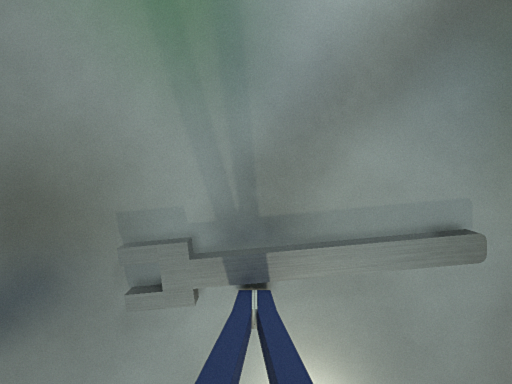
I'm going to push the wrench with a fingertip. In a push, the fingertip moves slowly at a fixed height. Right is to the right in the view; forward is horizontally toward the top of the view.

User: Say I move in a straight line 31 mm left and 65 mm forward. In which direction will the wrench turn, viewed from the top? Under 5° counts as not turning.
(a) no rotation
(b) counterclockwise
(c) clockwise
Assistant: c

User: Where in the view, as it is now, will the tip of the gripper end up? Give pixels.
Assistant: (199, 187)

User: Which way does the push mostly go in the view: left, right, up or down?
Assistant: up

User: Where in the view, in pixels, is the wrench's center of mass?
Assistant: (285, 262)

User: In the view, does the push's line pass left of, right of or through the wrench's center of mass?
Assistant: Left of it

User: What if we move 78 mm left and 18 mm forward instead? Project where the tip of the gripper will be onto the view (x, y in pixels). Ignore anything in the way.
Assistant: (118, 269)

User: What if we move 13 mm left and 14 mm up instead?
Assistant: (230, 313)
